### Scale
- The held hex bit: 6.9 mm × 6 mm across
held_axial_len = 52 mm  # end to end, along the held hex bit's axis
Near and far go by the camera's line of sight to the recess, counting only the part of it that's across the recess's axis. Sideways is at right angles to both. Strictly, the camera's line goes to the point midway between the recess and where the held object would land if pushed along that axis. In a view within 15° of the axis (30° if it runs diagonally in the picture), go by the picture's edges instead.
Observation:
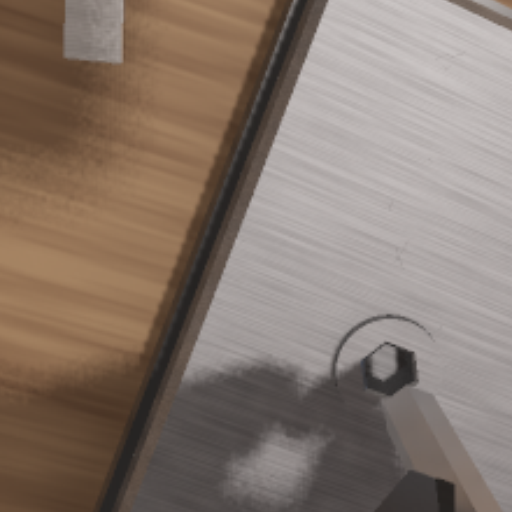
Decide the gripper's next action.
It's lined up and straight, so push it straight in.
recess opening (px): [389, 371]
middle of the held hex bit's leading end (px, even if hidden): [409, 411]
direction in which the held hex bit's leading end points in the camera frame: [-0.21, -0.35, 0.91]
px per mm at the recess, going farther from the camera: 7.4
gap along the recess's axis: 18 mm
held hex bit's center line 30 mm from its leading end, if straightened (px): [453, 499]
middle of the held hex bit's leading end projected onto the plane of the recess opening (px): [389, 371]
